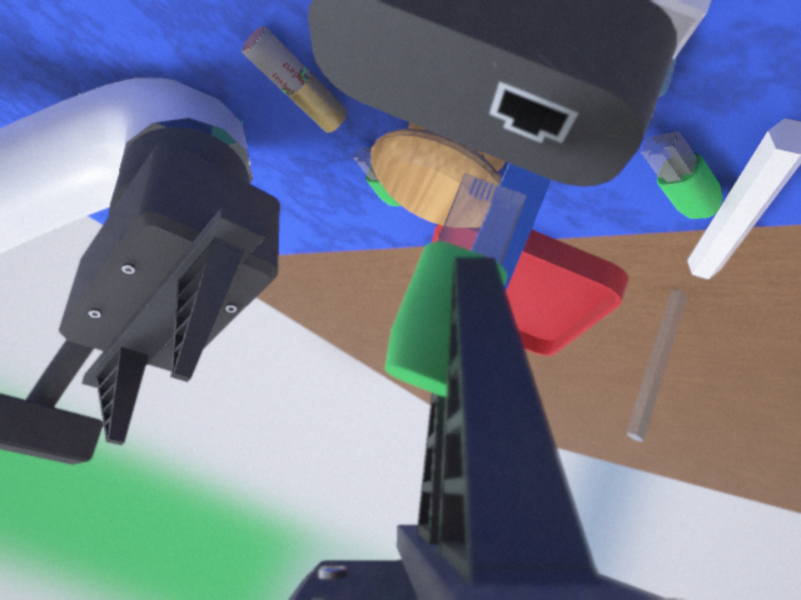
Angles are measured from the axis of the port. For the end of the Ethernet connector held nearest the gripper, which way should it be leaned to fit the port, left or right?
left
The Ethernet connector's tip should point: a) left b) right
b
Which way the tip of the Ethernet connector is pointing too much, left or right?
It points too much to the left.
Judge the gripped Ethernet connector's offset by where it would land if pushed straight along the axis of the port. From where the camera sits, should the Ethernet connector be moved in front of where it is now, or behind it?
in front
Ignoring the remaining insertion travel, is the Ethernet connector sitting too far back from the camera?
Yes.
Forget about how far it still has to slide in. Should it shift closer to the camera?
Yes
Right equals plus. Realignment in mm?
1 mm
